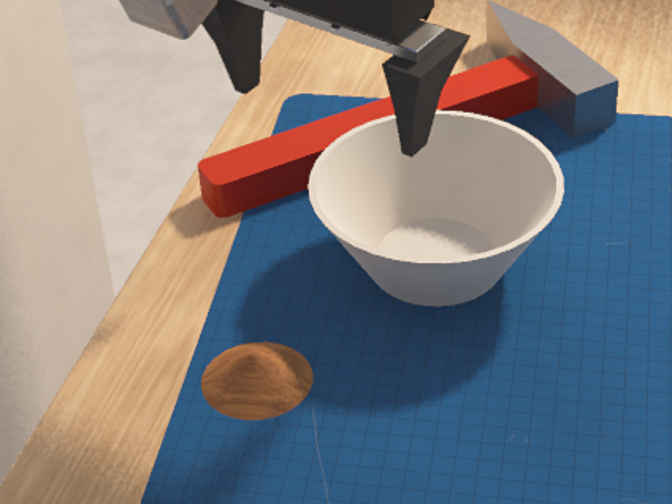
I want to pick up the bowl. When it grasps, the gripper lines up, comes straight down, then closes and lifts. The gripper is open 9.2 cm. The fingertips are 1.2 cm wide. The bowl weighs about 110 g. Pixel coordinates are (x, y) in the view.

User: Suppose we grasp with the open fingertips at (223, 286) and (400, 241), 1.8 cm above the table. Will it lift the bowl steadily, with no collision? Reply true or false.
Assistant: false
